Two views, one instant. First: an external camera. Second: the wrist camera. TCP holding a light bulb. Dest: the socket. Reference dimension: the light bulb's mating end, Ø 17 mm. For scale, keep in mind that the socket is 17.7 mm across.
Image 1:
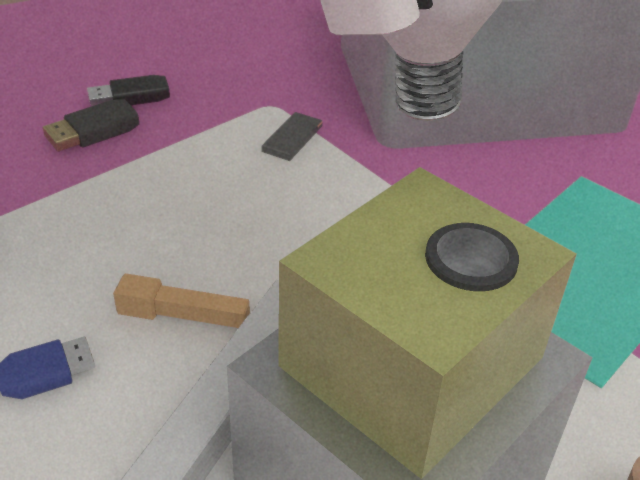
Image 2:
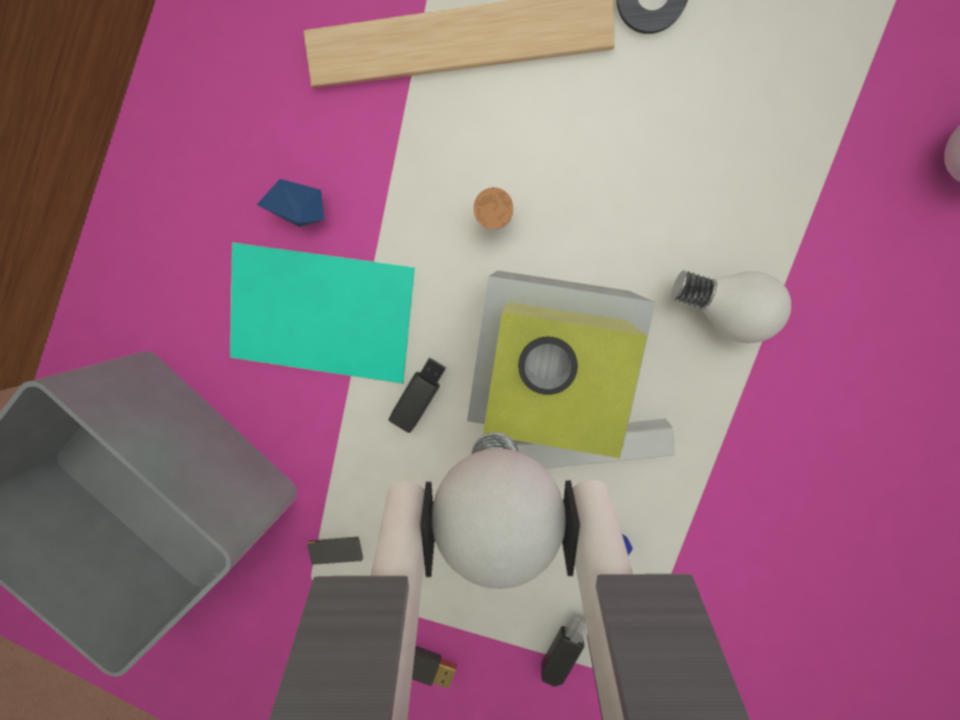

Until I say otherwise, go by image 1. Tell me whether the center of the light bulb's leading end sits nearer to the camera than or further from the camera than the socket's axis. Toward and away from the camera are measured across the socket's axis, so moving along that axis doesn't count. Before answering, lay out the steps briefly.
Image 1: leading end at x=428, y=103, socket at x=472, y=251
Image 2: leading end at x=494, y=452, socket at x=547, y=366
Let g be the gap along the axis, d the offset away from image 1's camera, and s the offset to the right in image 1
s ≈ -17.2 mm
In image 1 it looks 34.7 mm out along the axis: 0.75 g + 0.66 d + 0.04 s = 34.7
In image 2 it looks -22.6 mm across the axis (right is positive): -0.97 d - 0.23 s = -22.6
Solving: g = 23.1 mm, d = 27.4 mm
Final answer: Further

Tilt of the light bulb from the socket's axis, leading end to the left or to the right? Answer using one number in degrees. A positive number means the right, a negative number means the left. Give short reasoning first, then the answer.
Leading end at x=428, y=103
20 mm back along its center line: x=429, y=32
If it were straight, that would be at x=438, y=31
The difference has a component of 8.9 px to the left
At about 4.21 px/mm, that's 8.9 / 4.21 = 2.1 mm
Its tail end leans asin(2.1 / 20) = 6° that way, so its leading end points to the right
Final answer: 6

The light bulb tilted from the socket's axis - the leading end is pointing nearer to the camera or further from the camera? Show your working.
Leading end at x=428, y=103
20 mm back along its center line: x=429, y=32
If it were straight, that would be at x=438, y=31
The difference has a component of 2.3 px nearer to the camera
At about 1.99 px/mm, that's 2.3 / 1.99 = 1.2 mm
Its tail end leans asin(1.2 / 20) = 3° that way, so its leading end points further from the camera
Final answer: Further
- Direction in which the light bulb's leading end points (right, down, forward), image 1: [0.08, 0.72, 0.69]
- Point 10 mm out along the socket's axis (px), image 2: x=548, y=372
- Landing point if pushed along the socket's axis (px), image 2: x=498, y=430
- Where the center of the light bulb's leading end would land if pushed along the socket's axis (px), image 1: x=418, y=175

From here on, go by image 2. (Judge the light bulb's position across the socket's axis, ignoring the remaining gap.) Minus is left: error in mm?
-17.7 mm

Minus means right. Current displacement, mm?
17.7 mm
